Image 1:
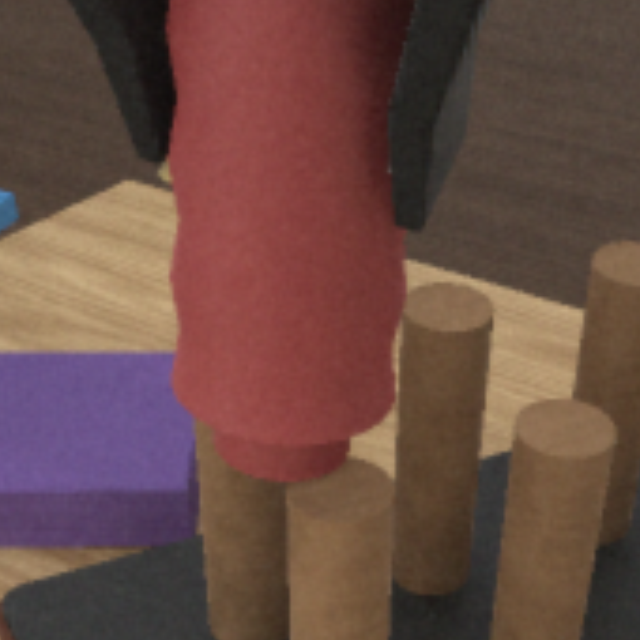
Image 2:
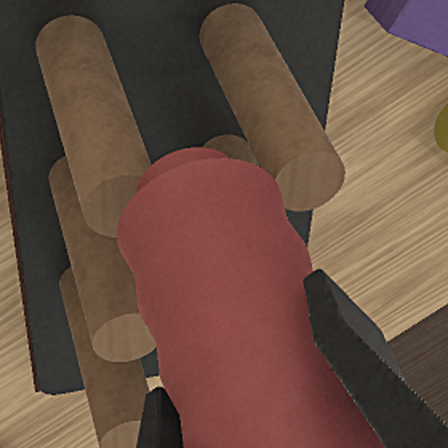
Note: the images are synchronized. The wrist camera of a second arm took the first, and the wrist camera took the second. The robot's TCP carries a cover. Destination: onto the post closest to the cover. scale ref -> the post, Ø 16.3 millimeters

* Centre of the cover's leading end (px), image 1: (281,444)
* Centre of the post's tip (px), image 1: (341,488)
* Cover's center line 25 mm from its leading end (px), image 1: (288,292)
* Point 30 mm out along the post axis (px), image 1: (342,308)
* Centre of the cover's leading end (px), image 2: (187,186)
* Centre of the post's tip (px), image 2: (123,206)
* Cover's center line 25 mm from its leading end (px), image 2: (222,277)
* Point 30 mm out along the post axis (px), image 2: (158,312)
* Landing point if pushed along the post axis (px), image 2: (186,183)
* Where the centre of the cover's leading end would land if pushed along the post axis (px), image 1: (281,448)

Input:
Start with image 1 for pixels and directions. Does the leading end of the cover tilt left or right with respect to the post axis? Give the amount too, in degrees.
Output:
Left, 4 degrees

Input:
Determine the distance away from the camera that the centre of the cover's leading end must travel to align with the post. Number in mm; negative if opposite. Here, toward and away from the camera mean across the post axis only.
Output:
-9.9

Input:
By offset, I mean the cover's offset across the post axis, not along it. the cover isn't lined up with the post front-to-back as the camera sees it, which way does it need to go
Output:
forward, toward the camera

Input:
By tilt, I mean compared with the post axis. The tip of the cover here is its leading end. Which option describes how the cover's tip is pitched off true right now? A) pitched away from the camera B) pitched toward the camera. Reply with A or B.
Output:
B

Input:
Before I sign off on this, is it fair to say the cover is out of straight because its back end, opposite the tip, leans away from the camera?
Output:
Yes
